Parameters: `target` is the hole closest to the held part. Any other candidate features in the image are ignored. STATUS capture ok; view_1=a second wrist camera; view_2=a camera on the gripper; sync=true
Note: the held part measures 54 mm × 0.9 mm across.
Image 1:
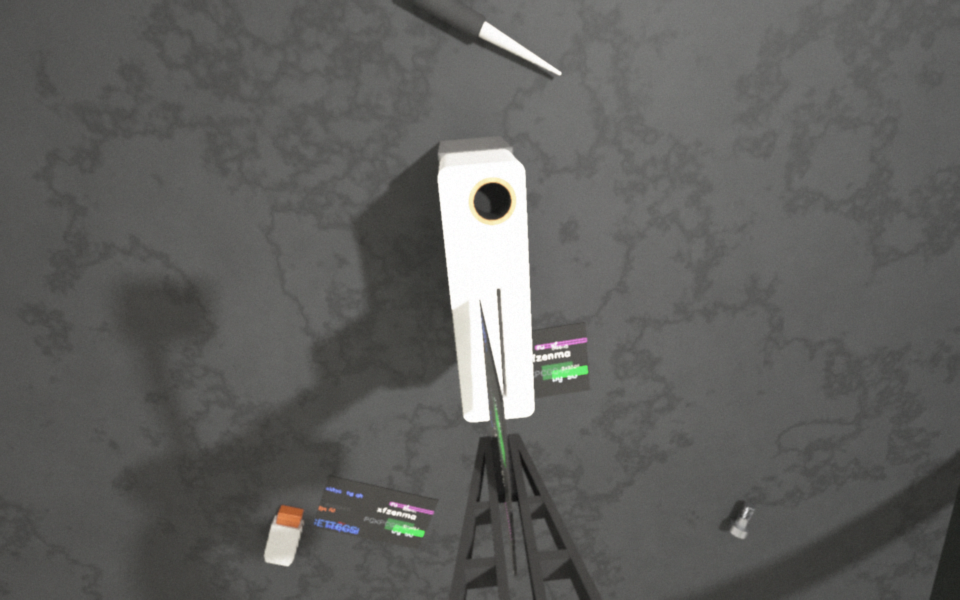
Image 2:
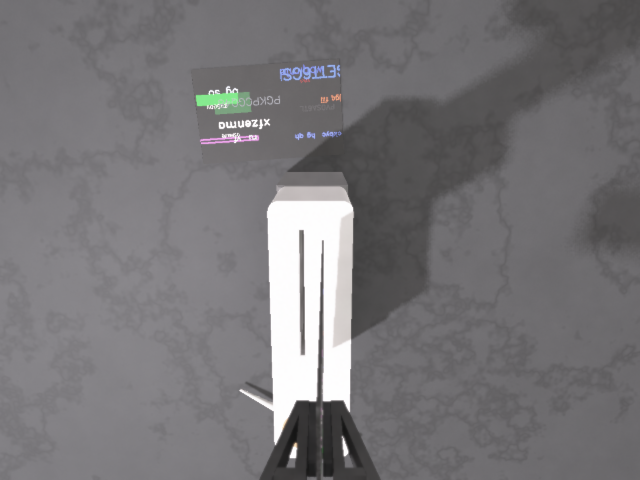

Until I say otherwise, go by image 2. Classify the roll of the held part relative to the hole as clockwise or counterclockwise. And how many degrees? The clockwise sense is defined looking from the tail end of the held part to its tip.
0°

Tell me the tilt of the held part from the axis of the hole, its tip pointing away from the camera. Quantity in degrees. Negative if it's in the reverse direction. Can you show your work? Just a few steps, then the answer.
If it were straight, the held part would be seen about 23° from end-on
It's seen about 29° from end-on
Its tail end leans 29 - 23 = 6° away from the camera, so its tip points towards the camera
Final answer: -6

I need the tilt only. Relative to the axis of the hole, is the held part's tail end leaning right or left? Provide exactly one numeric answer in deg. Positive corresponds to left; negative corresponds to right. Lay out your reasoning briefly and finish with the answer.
Tip at (322, 305)
50 mm back along its center line: (321, 393)
If it were straight, that would be at (323, 378)
The difference has a component of 2.1 px left
At about 3.62 px/mm, that's 2.1 / 3.62 = 0.6 mm
Its tail end leans asin(0.6 / 50) = 1° that way, so its tip points right
Final answer: +1

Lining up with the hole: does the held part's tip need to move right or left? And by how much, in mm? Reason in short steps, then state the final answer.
Tip at (322, 305), hole at (302, 295)
Gap along the axis ≈ 10.3 mm
Pushed straight in, it lands at (322, 295)
Its miss has a component of 20.4 px right
Scale that way ≈ 2.45 px/mm
Offset = 20.4 / 2.45 = 8.3 mm
Final answer: Left, 8.3 mm

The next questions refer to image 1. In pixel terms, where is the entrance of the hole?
(502, 346)

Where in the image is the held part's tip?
(484, 359)

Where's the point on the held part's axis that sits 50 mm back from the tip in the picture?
(496, 421)

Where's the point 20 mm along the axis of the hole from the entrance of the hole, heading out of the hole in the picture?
(506, 369)

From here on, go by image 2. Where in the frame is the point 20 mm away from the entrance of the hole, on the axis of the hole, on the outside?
(300, 316)

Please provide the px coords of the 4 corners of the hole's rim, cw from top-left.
(298, 230), (304, 230), (305, 355), (300, 355)

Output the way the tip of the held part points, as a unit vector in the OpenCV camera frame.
[0.02, -0.35, 0.94]

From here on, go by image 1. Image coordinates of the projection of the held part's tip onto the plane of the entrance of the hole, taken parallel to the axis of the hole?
(483, 347)
